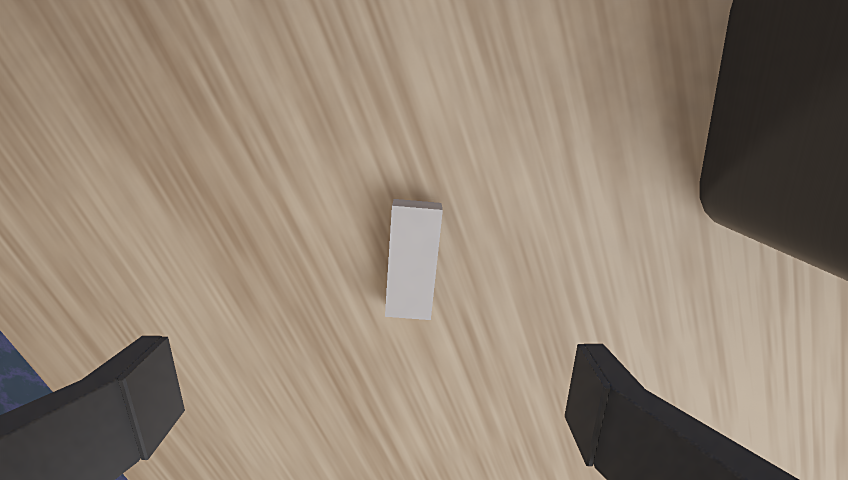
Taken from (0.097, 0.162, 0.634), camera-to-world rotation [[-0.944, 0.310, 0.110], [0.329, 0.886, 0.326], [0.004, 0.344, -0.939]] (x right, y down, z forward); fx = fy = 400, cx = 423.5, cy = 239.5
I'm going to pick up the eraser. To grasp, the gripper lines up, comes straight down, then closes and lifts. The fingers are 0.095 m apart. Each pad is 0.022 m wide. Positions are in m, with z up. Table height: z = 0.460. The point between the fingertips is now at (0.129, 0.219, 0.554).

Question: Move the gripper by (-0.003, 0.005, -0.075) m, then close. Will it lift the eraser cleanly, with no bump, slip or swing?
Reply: No.
